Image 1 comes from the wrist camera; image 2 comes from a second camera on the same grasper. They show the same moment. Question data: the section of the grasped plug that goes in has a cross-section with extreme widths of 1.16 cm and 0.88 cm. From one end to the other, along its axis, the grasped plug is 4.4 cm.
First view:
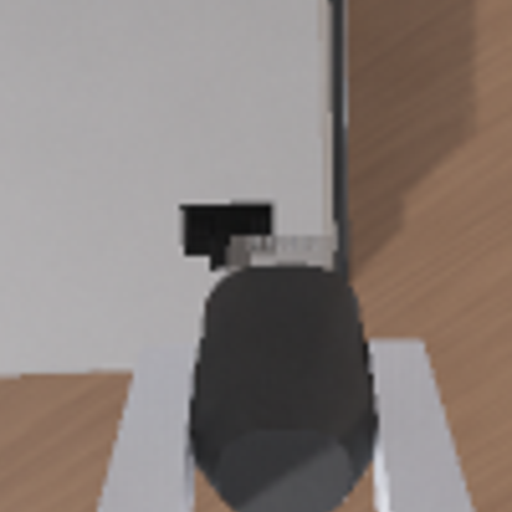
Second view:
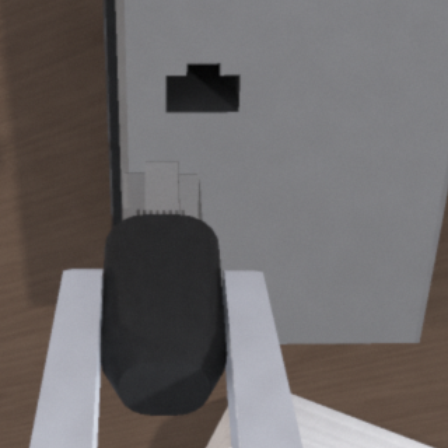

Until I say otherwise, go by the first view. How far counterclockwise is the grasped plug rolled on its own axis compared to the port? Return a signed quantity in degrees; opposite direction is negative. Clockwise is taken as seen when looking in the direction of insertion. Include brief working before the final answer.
Across its tip, its midline runs from [231, 261] to [332, 260]
Matched to the port, that would run from [231, 262] to [332, 259]
So it's rolled about 1° clockwise
=> -1

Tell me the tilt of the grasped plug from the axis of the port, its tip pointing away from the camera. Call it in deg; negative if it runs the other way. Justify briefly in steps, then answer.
Tip at [281, 261]
30 mm back along its center line: [283, 391]
If it were straight, that would be at [283, 381]
The difference has a component of 10.4 px away from the camera
At about 9.44 px/mm, that's 10.4 / 9.44 = 1.1 mm
Its tail end leans asin(1.1 / 30) = 2° that way, so its tip points towards the camera
=> -2

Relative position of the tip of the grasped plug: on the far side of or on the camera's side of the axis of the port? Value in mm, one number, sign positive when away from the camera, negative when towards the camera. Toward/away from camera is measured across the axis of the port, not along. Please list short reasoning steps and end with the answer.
The first view: tip at [281, 261], port at [228, 229]
The second view: tip at [160, 190], port at [202, 94]
Let g be the gap along the axis, d the offset away from the first view's camera, and s the offset to the right in the first view
s ≈ 6.7 mm
In the first view it looks 3.1 mm out along the axis: 0.36 g + 0.93 d - 0.05 s = 3.1
In the second view it looks 14.1 mm out along the axis: 0.53 g - 0.84 d - 0.13 s = 14.1
Solving: g = 21.1 mm, d = -4.5 mm
=> -4.5
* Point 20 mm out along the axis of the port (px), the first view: [222, 289]
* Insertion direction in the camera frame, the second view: [-0.02, -0.67, 0.74]
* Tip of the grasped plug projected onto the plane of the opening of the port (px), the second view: [159, 114]
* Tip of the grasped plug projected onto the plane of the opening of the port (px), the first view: [281, 199]
